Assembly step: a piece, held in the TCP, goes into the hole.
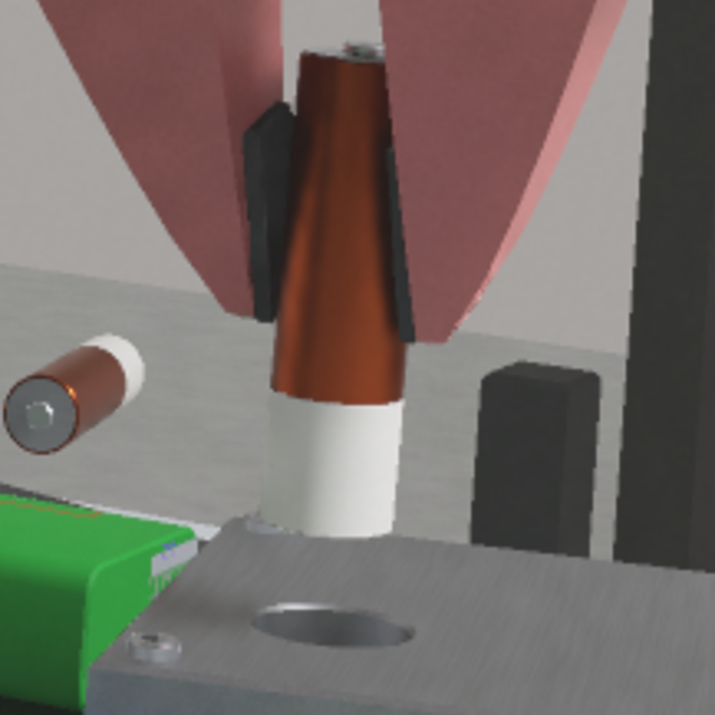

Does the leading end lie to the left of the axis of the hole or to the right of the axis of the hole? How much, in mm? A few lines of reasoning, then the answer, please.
Leading end at [325, 524], hole at [331, 625]
Gap along the axis ≈ 11.3 mm
Pushed straight in, it lands at [317, 631]
Its miss has a component of 14.4 px left
Scale that way ≈ 9.37 px/mm
Offset = 14.4 / 9.37 = 1.5 mm
=> Left, 1.5 mm
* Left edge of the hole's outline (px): [252, 618]
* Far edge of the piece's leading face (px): [326, 510]
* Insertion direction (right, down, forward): [-0.08, 1.00, -0.04]
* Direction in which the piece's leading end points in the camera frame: [-0.09, 1.00, -0.03]
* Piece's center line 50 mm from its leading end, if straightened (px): [360, 54]
